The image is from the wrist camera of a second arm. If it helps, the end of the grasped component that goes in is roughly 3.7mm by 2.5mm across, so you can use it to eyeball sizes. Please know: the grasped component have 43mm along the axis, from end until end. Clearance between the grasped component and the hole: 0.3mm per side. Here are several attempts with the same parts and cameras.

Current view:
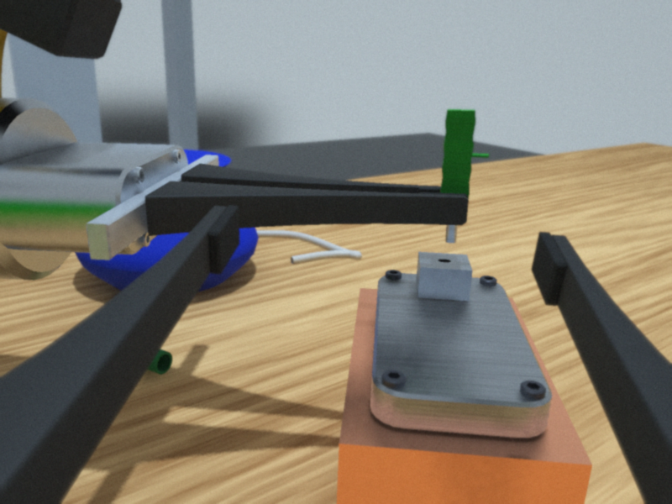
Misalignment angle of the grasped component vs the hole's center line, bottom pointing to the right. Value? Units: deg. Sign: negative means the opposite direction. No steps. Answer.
+1

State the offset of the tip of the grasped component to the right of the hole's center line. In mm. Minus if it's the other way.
+1.5

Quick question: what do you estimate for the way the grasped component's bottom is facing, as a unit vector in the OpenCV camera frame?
[-0.01, 0.95, 0.32]

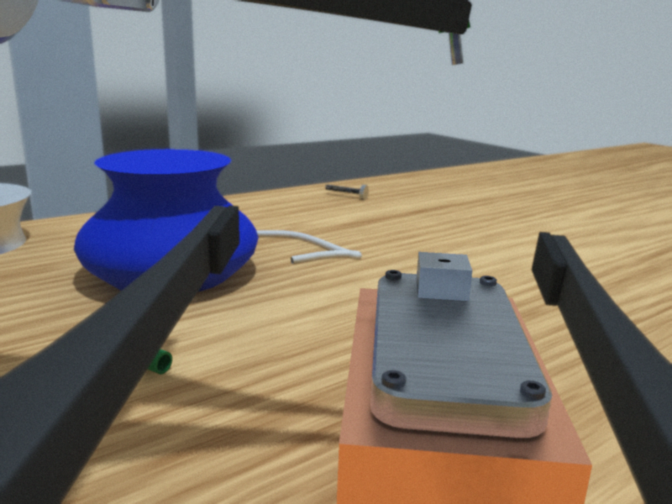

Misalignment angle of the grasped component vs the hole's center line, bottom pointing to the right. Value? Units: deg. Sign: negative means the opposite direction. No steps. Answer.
+11

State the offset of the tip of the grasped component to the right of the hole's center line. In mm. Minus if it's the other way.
-1.8

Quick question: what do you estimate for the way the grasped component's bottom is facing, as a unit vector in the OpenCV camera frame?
[0.16, 0.95, 0.28]

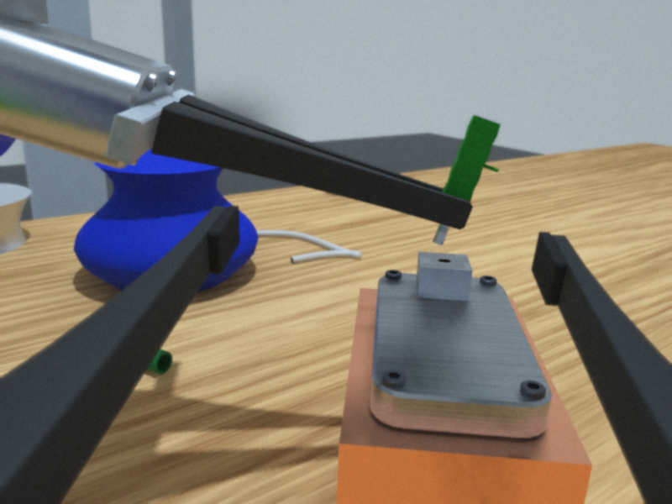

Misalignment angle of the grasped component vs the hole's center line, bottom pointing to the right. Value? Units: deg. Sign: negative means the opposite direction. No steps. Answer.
-16

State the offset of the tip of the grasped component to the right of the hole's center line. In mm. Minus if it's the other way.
-2.8

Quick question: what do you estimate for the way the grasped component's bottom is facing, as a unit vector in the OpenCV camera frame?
[-0.32, 0.91, 0.26]

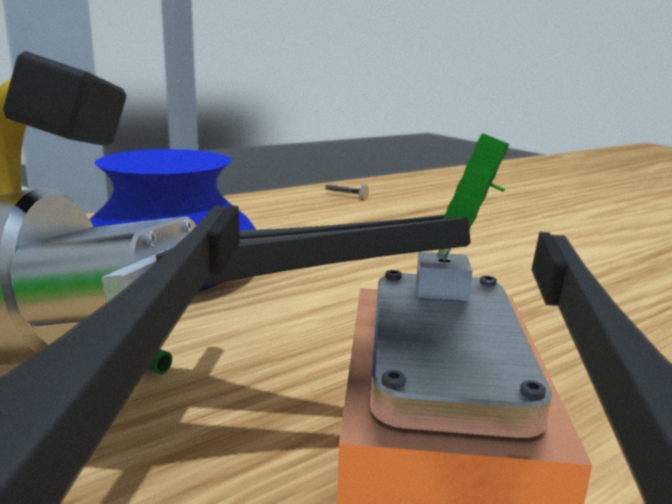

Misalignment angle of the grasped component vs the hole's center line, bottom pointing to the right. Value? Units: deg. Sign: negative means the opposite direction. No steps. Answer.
-18

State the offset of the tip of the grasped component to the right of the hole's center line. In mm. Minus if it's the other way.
-1.2

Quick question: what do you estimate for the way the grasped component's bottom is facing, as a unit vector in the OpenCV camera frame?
[-0.36, 0.89, 0.27]

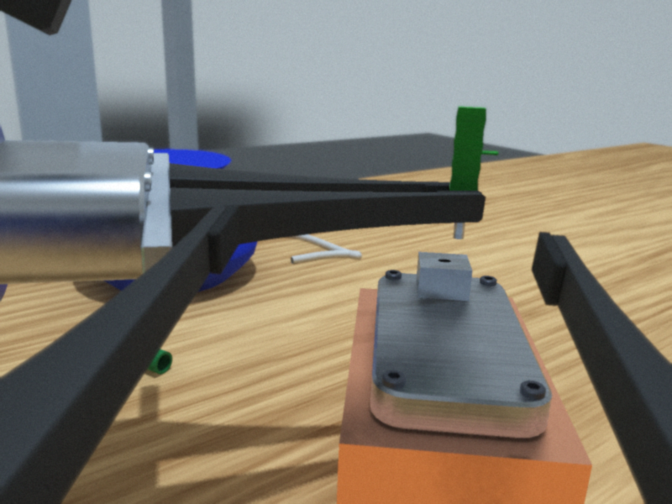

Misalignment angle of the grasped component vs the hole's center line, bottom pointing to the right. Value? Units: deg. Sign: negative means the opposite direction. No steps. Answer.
0

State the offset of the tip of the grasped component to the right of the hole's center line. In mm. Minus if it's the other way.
+3.9

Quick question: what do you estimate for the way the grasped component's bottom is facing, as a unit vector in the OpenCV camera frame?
[-0.03, 0.95, 0.32]

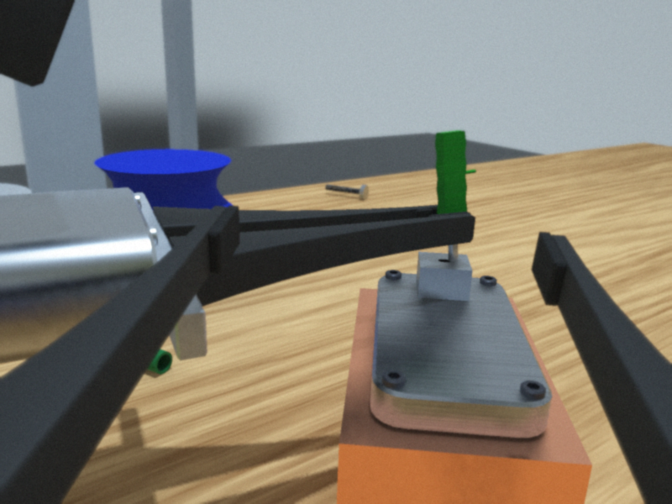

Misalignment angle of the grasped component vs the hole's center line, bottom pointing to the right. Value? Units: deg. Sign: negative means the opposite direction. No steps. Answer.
+7

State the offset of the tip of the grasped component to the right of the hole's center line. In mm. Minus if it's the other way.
+3.0

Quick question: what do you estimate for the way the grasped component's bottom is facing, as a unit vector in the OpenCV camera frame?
[0.07, 0.96, 0.25]

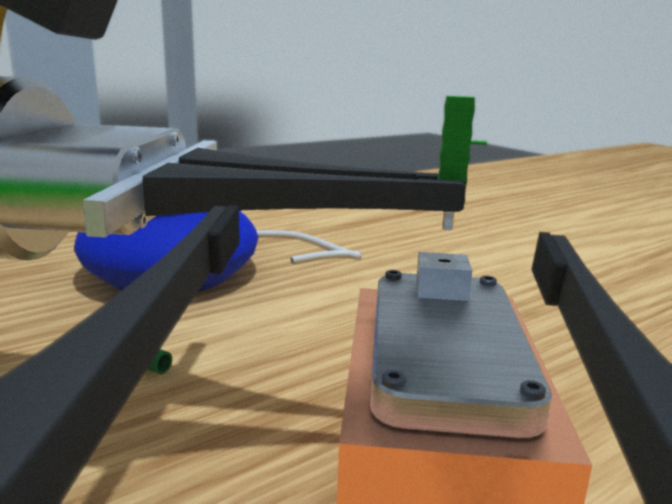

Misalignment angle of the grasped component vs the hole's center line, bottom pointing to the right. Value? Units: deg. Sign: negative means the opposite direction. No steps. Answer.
0

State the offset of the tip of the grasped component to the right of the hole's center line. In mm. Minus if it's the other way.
0.0

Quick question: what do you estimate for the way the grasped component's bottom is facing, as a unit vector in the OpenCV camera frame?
[-0.03, 0.95, 0.32]

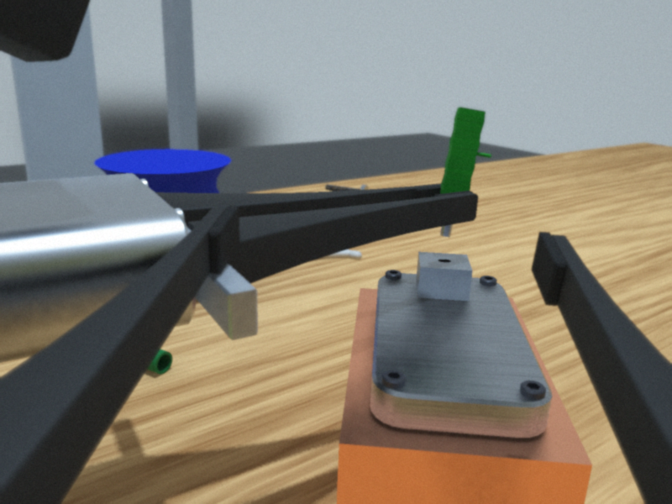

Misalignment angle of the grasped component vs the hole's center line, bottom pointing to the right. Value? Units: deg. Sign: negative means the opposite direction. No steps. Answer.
-6

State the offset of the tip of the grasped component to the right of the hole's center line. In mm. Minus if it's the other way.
-0.6

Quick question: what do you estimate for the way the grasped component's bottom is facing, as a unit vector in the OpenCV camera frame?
[-0.17, 0.97, 0.18]
